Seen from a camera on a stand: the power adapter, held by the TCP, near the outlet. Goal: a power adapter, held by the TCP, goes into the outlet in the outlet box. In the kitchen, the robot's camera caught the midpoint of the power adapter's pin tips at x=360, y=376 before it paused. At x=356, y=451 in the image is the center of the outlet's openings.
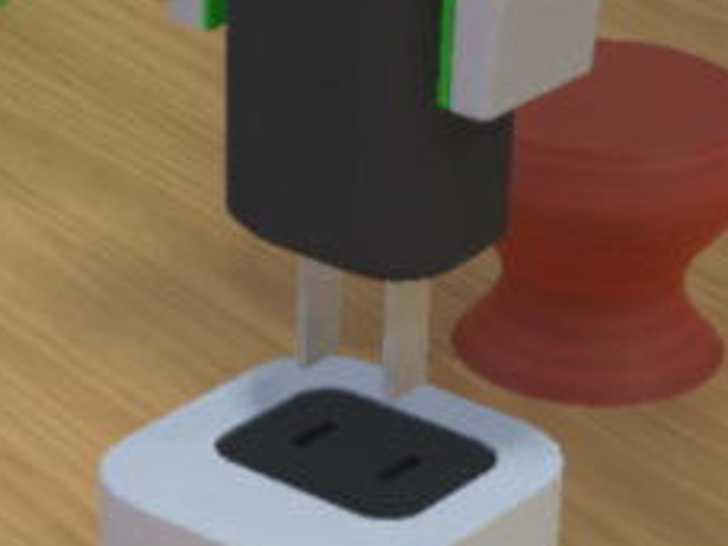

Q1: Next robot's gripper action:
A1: It's lined up and straight, so push it straight in.
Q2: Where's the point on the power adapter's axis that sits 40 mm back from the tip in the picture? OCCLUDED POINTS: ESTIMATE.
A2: x=370, y=54
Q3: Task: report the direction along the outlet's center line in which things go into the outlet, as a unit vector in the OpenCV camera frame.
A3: [-0.01, 0.87, 0.49]
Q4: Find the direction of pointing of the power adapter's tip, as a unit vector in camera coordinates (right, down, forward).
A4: [-0.01, 0.87, 0.49]
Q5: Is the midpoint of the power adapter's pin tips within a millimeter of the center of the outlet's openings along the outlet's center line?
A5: No
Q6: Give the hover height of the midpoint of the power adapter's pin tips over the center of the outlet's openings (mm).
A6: 9.8 mm
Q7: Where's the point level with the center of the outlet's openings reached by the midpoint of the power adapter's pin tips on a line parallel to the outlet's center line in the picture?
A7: x=357, y=451
